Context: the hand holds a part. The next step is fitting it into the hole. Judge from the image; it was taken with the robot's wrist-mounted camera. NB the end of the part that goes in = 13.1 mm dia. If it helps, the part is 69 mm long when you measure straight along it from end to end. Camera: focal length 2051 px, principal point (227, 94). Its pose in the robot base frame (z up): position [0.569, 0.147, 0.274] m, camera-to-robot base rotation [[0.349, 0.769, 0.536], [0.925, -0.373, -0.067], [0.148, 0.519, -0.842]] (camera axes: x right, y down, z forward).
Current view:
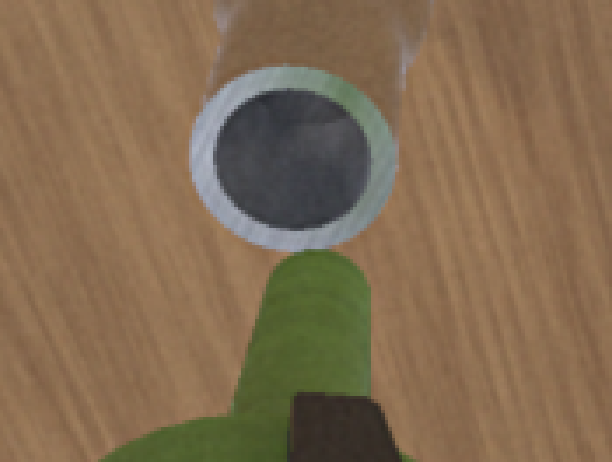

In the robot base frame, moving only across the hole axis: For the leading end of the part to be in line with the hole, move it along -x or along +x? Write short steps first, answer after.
Move right ≈ -4.8 mm, along [0.44, 0.85, 0.27]
Move farther from the camera ≈ -8.4 mm, along [0.87, -0.48, 0.09]
x: -4.8 × 0.44 + -8.4 × 0.87 = -9.4 mm
Answer: -x
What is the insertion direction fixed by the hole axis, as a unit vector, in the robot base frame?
[0.20, 0.20, -0.96]
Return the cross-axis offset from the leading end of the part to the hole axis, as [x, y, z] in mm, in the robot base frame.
[-9.4, -0.1, -2.0]
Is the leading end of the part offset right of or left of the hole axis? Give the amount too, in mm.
Right, 4.8 mm
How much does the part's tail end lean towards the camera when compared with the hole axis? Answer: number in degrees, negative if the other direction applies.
5
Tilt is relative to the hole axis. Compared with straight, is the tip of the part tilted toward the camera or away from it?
The tip is tilted 5° away from the camera.
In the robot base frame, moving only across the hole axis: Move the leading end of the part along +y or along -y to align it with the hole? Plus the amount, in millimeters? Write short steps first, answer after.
Move right ≈ -4.8 mm, along [0.44, 0.85, 0.27]
Move farther from the camera ≈ -8.4 mm, along [0.87, -0.48, 0.09]
y: -4.8 × 0.85 + -8.4 × -0.48 = 0.0 mm
Answer: 0.0 mm
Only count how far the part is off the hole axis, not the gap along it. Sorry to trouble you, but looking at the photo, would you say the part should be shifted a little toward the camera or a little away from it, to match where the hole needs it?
toward
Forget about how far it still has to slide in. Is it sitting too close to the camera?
No
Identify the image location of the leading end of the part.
(318, 297)
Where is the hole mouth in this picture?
(292, 160)
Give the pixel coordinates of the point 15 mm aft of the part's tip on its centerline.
(308, 366)
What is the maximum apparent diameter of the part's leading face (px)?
106 px
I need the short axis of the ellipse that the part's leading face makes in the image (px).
96 px
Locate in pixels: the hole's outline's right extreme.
(370, 173)
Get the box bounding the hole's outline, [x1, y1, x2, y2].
[213, 88, 371, 230]
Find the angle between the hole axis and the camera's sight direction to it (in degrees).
27°
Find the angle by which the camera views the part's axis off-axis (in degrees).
25°
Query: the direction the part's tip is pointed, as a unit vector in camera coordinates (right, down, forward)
[0.10, -0.33, 0.94]
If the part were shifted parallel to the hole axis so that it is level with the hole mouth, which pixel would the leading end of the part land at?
(326, 239)
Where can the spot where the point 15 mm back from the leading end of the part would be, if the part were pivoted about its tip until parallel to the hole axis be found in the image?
(306, 379)
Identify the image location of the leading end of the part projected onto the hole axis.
(281, 214)
